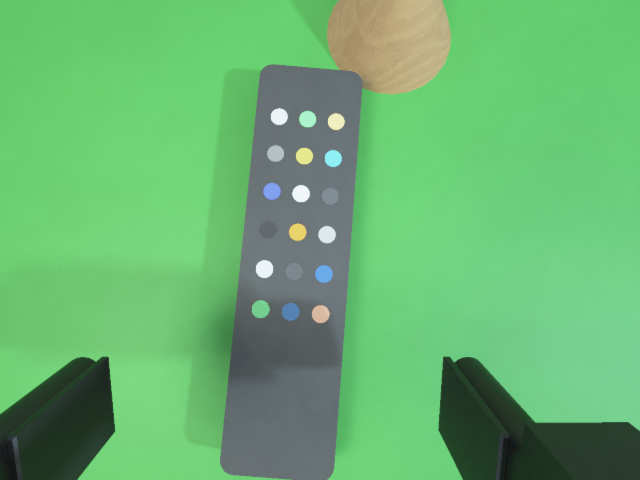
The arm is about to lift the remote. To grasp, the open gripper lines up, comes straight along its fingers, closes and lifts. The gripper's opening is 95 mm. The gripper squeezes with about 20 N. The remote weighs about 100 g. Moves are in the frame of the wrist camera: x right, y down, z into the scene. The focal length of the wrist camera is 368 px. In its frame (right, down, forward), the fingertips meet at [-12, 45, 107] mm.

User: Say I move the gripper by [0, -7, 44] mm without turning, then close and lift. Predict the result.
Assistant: It's held firmly, and lifts cleanly.

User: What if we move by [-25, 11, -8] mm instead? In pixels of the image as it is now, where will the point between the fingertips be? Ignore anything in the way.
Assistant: [181, 447]

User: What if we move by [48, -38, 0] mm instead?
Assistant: [442, 261]

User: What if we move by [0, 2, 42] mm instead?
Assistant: [289, 355]

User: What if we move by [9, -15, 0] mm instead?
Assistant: [308, 342]

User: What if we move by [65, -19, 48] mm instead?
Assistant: [444, 302]

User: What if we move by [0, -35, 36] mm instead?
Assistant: [289, 263]

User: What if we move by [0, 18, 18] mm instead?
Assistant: [283, 424]
